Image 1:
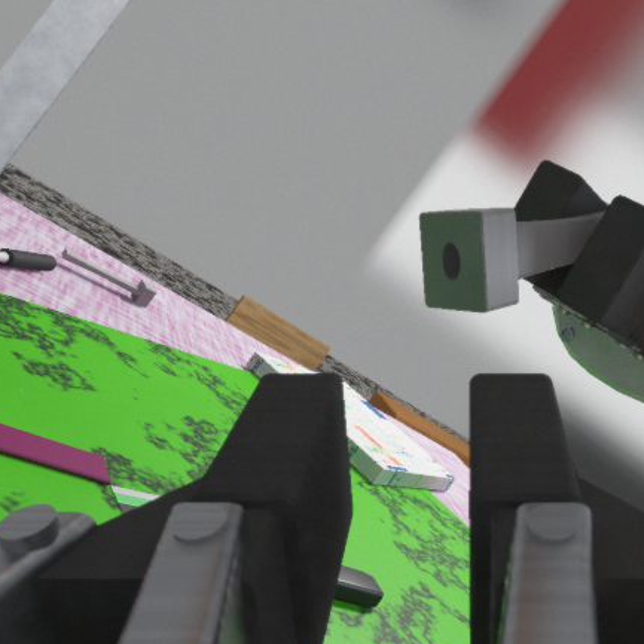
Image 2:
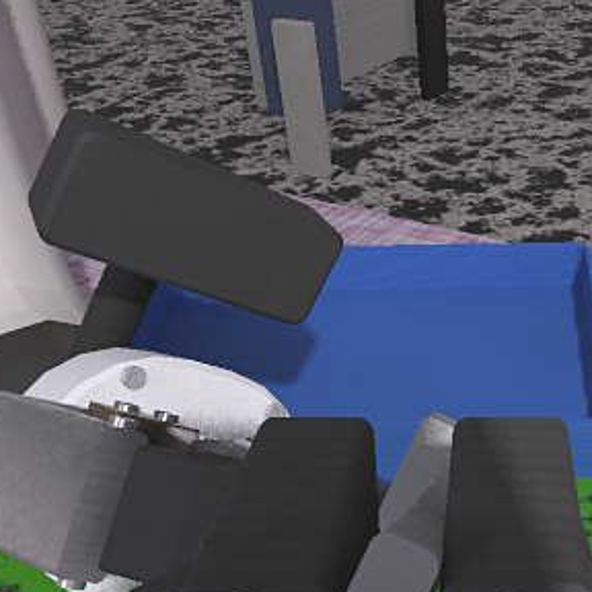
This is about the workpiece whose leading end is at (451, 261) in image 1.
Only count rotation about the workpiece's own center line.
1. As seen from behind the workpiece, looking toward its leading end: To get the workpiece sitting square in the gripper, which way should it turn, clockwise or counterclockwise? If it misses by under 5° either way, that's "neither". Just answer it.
counterclockwise
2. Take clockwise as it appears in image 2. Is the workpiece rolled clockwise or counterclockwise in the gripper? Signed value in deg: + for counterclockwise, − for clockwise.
-26
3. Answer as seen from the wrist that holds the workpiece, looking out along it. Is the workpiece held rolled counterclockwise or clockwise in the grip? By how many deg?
26° clockwise
